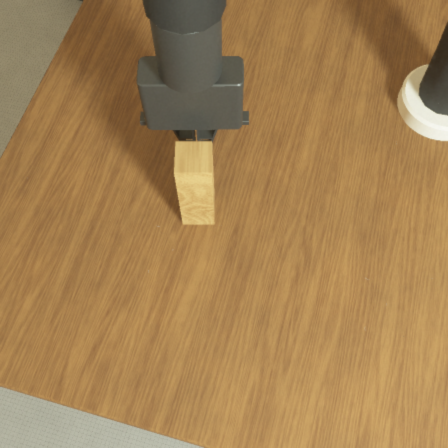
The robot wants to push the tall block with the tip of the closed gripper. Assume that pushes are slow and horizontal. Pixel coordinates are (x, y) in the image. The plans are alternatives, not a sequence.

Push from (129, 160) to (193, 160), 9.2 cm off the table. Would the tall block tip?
Yes

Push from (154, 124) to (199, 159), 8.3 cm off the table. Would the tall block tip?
Yes
